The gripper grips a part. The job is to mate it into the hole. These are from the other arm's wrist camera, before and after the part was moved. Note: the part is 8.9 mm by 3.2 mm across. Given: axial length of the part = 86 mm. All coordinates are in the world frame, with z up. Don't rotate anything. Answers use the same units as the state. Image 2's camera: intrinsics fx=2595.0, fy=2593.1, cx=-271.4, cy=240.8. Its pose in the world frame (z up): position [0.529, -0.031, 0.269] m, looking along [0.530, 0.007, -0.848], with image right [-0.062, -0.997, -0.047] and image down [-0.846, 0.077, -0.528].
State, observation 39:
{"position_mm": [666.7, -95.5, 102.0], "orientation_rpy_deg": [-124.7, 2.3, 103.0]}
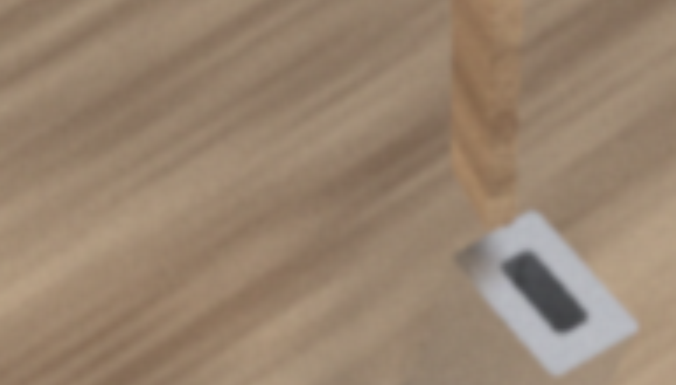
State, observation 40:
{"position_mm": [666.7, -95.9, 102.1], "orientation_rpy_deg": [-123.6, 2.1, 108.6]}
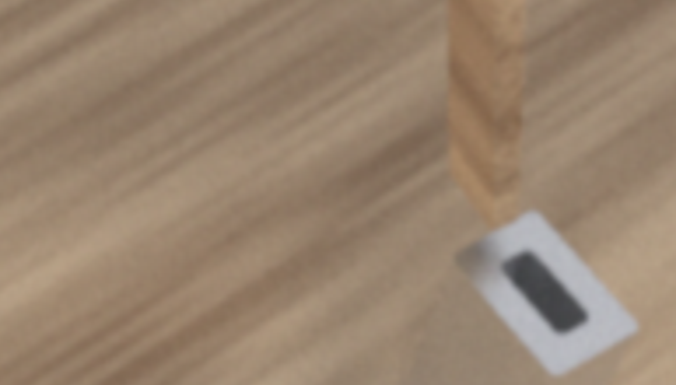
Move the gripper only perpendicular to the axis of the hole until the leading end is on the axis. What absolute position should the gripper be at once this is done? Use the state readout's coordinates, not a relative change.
[656.7, -100.7, 102.1]
